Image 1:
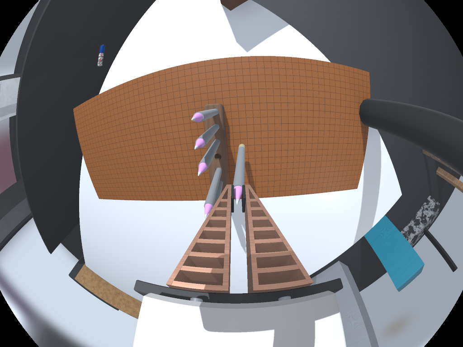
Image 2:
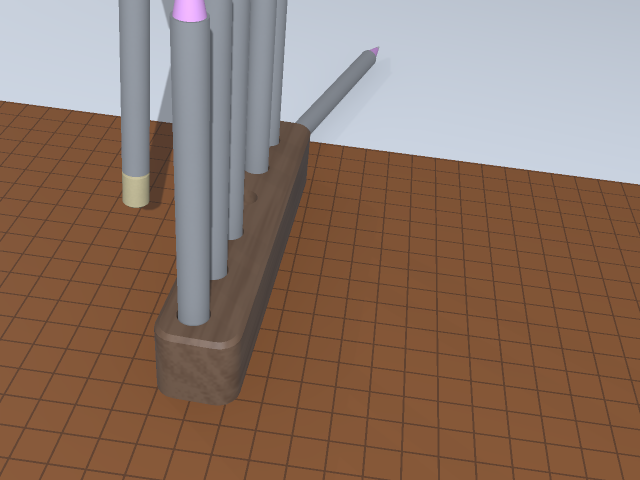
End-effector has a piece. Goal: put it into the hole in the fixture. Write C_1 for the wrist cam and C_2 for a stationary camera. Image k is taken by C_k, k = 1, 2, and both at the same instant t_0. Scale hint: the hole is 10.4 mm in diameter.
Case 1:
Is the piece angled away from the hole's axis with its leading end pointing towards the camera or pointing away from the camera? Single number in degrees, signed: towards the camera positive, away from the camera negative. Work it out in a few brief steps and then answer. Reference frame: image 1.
Leading end at (241, 146)
50 mm back along its center line: (240, 159)
If it were straight, that would be at (242, 158)
The difference has a component of 1.6 px away from the camera
At about 0.83 px/mm, that's 1.6 / 0.83 = 1.9 mm
Its rear end leans asin(1.9 / 50) = 2° that way, so its leading end points towards the camera
Answer: 2
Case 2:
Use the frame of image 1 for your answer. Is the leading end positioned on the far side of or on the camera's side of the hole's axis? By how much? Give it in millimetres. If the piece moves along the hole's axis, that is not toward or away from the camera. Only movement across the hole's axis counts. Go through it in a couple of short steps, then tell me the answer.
Image 1: leading end at (241, 146), hole at (217, 156)
Image 2: leading end at (136, 202), hole at (243, 197)
Let g be the gap along the axis, d the offset away from image 1's camera, and s the offset to the right in image 1
s ≈ 31.4 mm
In image 1 it looks -26.2 mm out along the axis: 0.34 g + 0.92 d - 0.18 s = -26.2
In image 2 it looks -3.4 mm out along the axis: 0.83 g + 0.5 d + 0.24 s = -3.4
Solving: g = 0.4 mm, d = -22.5 mm
Answer: 22.5 mm to the camera's side
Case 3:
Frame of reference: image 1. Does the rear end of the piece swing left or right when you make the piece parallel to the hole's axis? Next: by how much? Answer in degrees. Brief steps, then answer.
Leading end at (241, 146)
50 mm back along its center line: (240, 159)
If it were straight, that would be at (242, 158)
The difference has a component of 1.2 px left
At about 0.87 px/mm, that's 1.2 / 0.87 = 1.4 mm
Its rear end leans asin(1.4 / 50) = 2° that way, so its leading end points right
Answer: 2° right
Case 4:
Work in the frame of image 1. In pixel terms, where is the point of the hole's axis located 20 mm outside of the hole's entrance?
(216, 161)
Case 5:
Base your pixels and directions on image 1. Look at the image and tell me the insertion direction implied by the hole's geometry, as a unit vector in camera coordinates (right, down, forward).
[0.05, -0.41, 0.91]
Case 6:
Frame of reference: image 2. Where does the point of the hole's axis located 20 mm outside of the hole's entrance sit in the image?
(244, 150)
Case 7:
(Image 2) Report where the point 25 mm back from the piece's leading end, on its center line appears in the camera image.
(135, 140)
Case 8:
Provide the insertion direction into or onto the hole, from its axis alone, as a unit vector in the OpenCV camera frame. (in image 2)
[-0.09, 0.80, 0.60]
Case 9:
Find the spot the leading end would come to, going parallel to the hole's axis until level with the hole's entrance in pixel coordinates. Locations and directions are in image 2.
(136, 203)
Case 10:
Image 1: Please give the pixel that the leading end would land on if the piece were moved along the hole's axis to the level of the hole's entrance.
(241, 146)
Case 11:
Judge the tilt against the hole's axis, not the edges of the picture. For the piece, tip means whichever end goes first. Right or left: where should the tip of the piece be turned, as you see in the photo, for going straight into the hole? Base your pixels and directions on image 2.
right
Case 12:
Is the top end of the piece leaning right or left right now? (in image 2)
Right
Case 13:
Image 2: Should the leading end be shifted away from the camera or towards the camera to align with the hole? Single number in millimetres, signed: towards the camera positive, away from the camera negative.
-3.6
